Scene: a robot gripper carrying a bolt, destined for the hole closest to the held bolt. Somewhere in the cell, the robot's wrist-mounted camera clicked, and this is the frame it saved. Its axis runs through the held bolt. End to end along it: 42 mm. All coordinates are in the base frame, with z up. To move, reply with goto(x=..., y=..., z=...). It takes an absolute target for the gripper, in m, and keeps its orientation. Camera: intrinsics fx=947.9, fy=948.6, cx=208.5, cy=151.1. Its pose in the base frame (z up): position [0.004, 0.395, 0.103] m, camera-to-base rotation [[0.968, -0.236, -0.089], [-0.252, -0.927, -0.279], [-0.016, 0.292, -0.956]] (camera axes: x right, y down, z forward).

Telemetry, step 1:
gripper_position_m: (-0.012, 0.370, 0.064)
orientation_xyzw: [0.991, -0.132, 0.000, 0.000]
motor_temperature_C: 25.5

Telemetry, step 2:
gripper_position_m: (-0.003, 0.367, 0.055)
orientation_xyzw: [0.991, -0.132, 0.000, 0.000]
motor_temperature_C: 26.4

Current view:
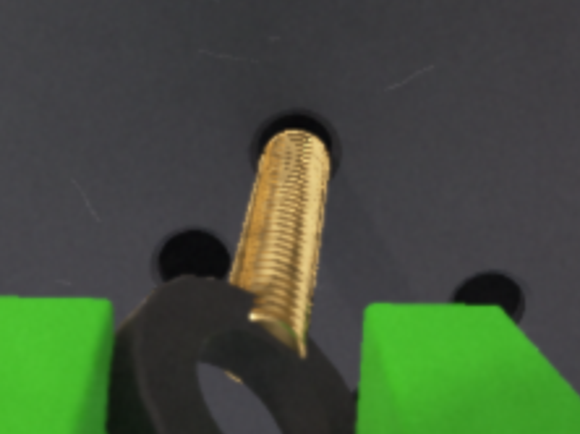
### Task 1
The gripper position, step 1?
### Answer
(-0.012, 0.370, 0.064)
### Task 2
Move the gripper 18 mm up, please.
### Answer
goto(x=-0.003, y=0.367, z=0.073)
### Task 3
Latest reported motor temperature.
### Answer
26.4 C
